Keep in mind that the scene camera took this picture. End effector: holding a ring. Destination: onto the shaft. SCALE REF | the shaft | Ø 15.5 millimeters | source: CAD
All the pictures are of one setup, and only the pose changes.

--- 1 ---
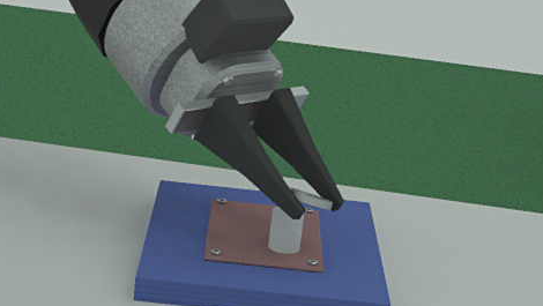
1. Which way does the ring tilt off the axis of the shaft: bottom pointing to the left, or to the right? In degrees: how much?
12° left
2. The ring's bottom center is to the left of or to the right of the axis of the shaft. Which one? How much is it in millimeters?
8 mm right

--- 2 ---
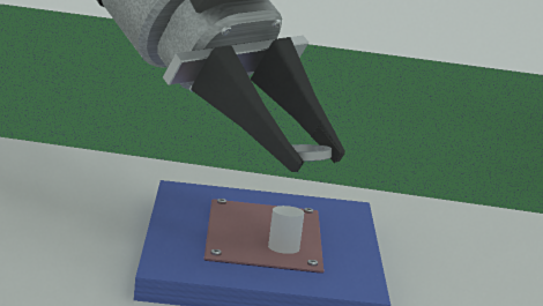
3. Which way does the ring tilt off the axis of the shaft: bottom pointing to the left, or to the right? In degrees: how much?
7° right
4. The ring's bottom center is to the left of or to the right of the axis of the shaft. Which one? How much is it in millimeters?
5 mm right

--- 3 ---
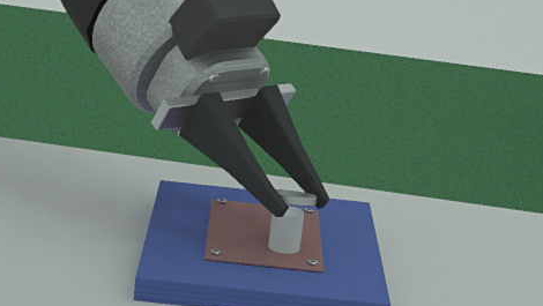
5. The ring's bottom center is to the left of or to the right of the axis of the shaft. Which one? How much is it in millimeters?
0 mm

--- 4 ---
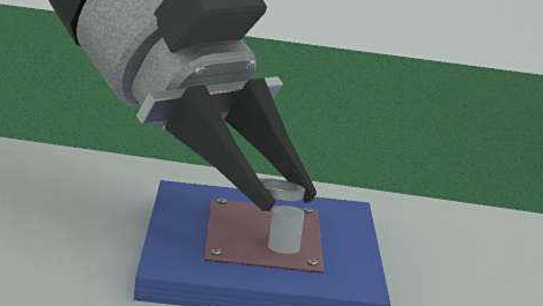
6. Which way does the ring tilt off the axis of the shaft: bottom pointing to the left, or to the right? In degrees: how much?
3° left
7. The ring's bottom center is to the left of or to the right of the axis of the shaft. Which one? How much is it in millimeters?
6 mm left

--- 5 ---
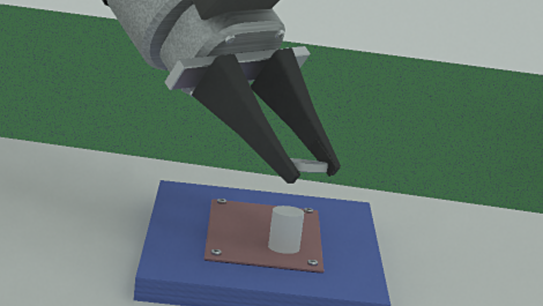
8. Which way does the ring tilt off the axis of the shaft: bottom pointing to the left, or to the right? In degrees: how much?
2° right
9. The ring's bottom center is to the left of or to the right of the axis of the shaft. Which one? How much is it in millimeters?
4 mm right

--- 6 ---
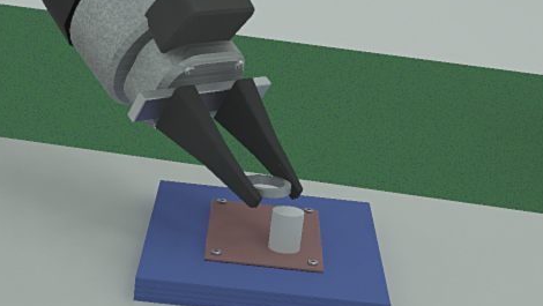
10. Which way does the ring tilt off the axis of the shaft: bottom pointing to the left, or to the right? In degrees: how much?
0°
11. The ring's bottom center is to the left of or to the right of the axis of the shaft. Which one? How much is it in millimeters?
13 mm left

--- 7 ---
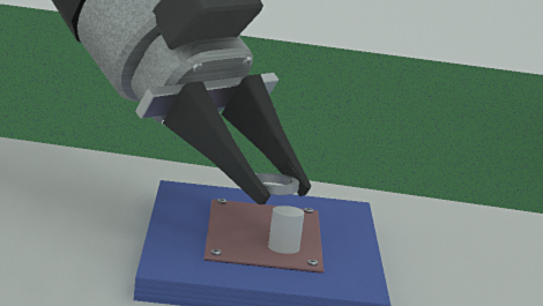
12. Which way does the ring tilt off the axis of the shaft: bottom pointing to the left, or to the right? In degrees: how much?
1° right
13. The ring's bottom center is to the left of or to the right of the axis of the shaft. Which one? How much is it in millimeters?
9 mm left

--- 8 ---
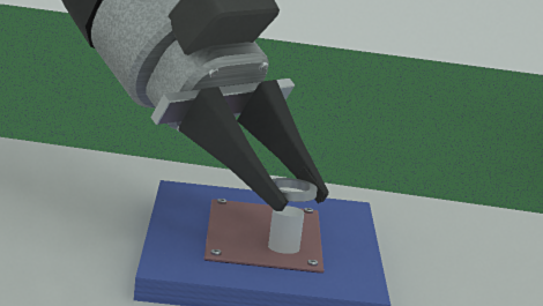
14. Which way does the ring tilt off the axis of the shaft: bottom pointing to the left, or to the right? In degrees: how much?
0°
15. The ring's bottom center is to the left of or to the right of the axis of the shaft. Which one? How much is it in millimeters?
0 mm
